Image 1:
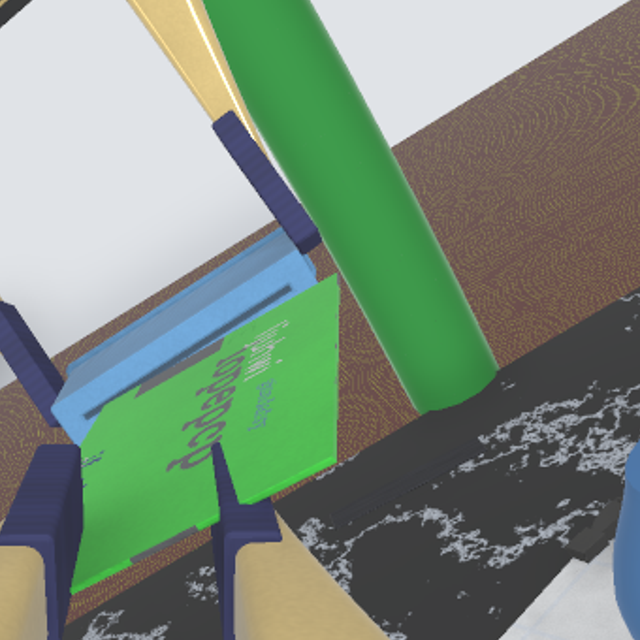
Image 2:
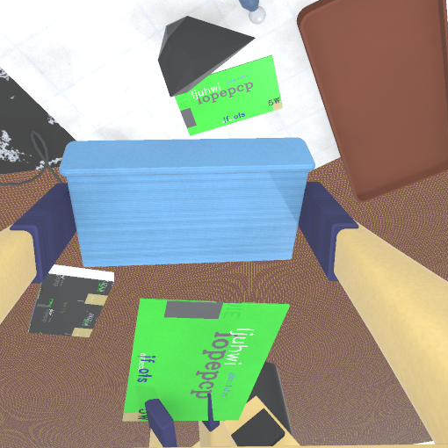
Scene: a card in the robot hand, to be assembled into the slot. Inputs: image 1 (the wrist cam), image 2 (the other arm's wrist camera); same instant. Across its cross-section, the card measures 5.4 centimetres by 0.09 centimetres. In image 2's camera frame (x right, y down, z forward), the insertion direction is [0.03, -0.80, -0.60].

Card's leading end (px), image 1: (217, 343)
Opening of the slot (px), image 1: (185, 354)
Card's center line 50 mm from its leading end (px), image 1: (178, 442)
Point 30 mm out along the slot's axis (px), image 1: (180, 390)
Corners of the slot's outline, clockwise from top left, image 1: (85, 414), (285, 287), (289, 292), (89, 419)
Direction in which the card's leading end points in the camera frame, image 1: [0.14, -0.41, 0.90]
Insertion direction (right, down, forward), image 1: [0.02, -0.33, 0.95]
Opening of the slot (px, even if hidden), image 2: (188, 249)
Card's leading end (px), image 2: (217, 301)
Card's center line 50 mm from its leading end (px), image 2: (194, 378)
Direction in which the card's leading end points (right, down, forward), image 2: [0.18, -0.79, -0.59]
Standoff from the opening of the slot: 23.5 mm
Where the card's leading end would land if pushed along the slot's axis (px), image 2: (220, 254)
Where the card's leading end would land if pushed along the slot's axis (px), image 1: (216, 320)
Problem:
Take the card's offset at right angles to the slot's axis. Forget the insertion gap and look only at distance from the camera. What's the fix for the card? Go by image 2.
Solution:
Move it away from the camera.
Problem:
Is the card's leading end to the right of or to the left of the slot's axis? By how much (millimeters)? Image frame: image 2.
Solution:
Right, 10.3 mm
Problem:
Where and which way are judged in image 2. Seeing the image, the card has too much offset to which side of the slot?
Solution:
The right
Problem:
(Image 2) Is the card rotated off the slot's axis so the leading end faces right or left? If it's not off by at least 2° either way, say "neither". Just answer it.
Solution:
Right
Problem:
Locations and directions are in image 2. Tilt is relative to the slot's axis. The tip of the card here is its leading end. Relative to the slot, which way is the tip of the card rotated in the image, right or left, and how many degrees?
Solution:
Right, 9 degrees
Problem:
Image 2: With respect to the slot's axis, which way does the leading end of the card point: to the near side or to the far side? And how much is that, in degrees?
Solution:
0°
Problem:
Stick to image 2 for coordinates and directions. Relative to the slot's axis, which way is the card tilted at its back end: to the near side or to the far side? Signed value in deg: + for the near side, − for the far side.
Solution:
0
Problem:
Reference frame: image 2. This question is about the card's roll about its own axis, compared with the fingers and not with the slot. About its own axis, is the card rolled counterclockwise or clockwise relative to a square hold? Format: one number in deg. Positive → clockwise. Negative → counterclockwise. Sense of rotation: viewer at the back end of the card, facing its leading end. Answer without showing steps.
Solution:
-32
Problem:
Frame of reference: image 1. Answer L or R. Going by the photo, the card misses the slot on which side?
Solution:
R
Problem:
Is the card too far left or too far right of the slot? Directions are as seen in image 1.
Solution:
right
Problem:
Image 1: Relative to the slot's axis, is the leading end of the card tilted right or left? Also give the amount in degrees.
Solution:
Right, 7°
